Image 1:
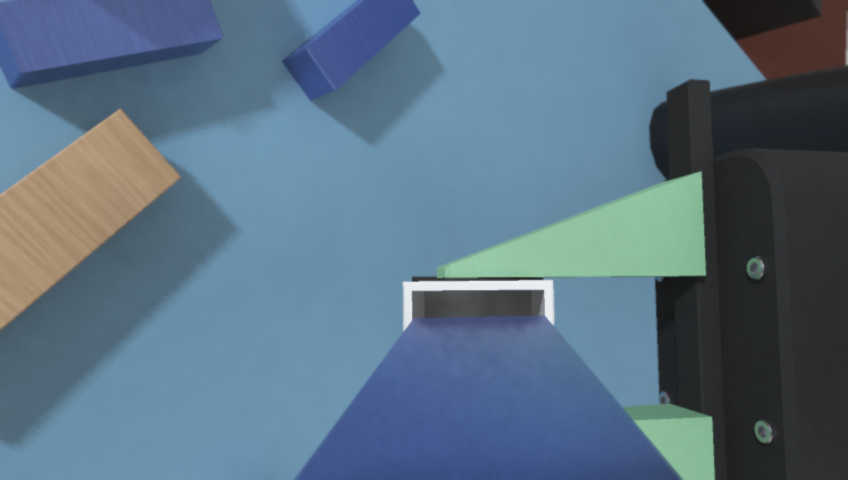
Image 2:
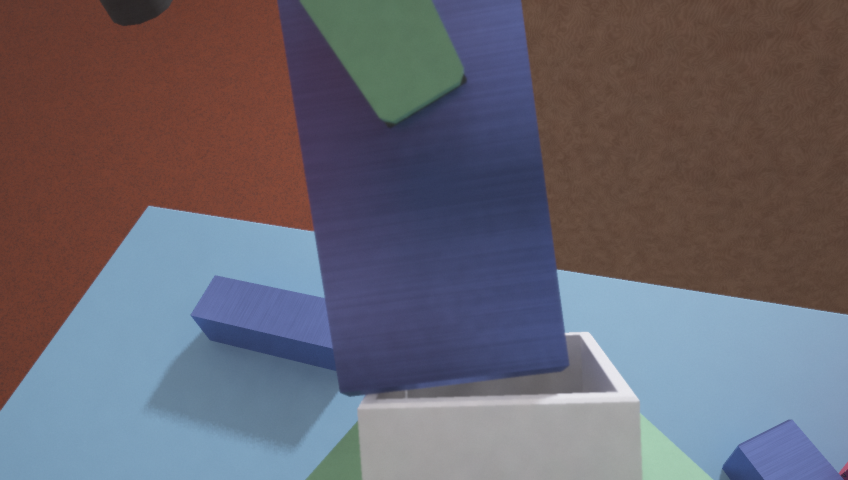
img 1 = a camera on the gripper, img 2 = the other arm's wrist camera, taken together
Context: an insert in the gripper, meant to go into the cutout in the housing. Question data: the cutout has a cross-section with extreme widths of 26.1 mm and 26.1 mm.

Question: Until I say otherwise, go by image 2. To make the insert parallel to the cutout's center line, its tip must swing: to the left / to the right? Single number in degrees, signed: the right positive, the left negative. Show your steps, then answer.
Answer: Tip at (456, 355)
30 mm back along its center line: (423, 123)
If it were straight, that would be at (442, 121)
The difference has a component of 19.9 px to the left
At about 7.96 px/mm, that's 19.9 / 7.96 = 2.5 mm
Its rear end leans asin(2.5 / 30) = 5° that way, so its tip points to the right
Final answer: -5

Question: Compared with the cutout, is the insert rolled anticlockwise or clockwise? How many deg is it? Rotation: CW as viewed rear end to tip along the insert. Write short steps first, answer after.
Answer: Across its tip, its midline runs from (367, 366) to (548, 344)
Matched to the cutout, that would run from (368, 366) to (548, 344)
So it's rolled about 1° anticlockwise
Final answer: Anticlockwise, 1 degree
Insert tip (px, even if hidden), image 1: (480, 381)
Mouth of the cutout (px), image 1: (478, 356)
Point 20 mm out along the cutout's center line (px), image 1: (478, 370)
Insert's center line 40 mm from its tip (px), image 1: (483, 455)
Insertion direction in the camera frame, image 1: [0.09, 0.07, 0.99]
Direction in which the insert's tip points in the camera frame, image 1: [0.08, -0.01, 1.00]
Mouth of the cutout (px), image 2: (492, 362)
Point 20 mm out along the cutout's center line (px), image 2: (484, 207)
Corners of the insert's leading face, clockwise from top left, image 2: (381, 344), (538, 324), (561, 371), (349, 396)
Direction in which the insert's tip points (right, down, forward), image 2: [0.15, 0.99, 0.07]
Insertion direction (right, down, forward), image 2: [0.06, 1.00, 0.08]
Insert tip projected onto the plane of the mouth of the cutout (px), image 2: (457, 364)
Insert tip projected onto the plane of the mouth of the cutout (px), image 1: (480, 380)
